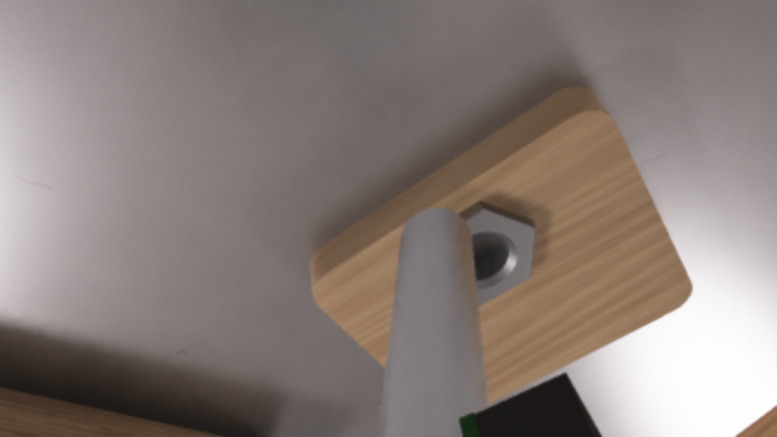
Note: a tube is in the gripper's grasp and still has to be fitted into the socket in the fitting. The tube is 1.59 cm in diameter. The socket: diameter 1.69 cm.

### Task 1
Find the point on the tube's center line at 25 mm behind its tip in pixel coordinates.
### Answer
(435, 292)
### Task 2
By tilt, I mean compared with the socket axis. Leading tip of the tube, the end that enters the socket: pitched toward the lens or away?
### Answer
Away
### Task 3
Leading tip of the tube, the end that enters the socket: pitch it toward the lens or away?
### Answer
Toward the lens
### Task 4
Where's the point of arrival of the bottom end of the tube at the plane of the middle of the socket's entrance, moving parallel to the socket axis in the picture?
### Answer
(417, 177)
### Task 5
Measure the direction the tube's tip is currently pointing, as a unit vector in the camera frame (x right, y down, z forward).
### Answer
[0.09, -0.53, 0.84]
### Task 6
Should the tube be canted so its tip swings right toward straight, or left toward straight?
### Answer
Left
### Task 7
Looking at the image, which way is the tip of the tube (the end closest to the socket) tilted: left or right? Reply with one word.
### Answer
right
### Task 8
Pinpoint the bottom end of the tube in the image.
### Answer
(436, 241)
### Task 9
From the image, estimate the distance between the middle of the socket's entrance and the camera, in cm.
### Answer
20.3 cm
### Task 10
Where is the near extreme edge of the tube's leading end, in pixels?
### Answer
(426, 209)
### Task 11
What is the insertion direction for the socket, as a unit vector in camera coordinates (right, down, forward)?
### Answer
[-0.10, -0.72, 0.69]
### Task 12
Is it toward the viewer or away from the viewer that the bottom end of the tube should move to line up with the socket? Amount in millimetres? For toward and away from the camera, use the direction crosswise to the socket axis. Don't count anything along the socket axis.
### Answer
32.9 mm away
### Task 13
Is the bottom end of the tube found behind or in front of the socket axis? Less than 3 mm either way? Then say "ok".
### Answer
in front
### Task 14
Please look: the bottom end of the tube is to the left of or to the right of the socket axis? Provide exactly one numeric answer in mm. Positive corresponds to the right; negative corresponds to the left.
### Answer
-8.9
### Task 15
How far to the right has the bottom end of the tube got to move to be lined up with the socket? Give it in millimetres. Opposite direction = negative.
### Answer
+8.9
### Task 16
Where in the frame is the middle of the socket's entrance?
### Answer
(480, 262)
